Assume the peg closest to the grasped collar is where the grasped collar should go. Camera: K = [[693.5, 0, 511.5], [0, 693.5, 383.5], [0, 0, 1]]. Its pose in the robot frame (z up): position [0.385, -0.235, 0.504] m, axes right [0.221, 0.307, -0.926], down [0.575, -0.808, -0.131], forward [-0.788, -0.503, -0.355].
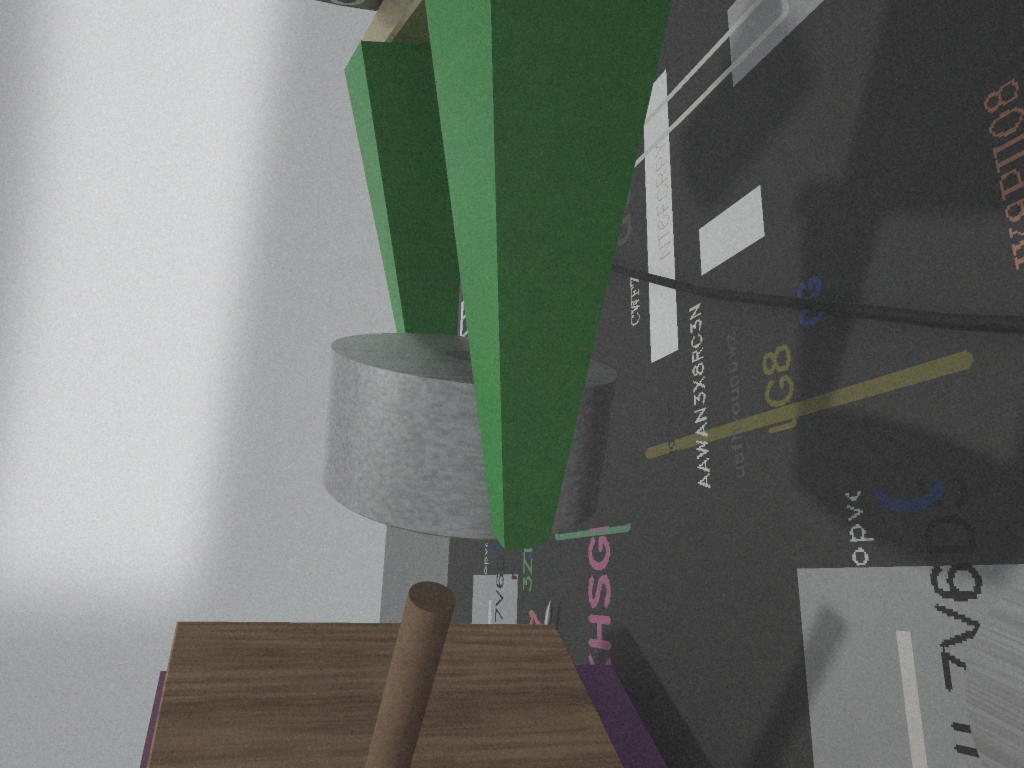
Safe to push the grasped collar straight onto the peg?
No. Swing the grasped collar's rear end 8° right and 8° to the near side, pivoting on its leading end. Then push it straight on.
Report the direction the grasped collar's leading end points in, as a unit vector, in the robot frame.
[0.38, -0.92, -0.09]
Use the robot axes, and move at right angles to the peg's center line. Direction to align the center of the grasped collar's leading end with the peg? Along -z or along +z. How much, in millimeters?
0.0 mm
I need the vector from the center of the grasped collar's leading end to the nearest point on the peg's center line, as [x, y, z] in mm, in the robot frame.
[-0.2, 0.0, 0.0]
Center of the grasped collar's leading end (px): [462, 483]
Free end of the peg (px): [432, 596]
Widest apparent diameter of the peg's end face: 48 px
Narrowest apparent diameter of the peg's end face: 30 px
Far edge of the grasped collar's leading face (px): [474, 445]
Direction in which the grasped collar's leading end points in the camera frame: [-0.11, 0.97, 0.19]
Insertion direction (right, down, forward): [-0.25, 0.91, 0.32]
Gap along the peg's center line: 19.0 mm
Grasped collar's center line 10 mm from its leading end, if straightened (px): [480, 416]
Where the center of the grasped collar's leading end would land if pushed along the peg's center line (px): [432, 597]
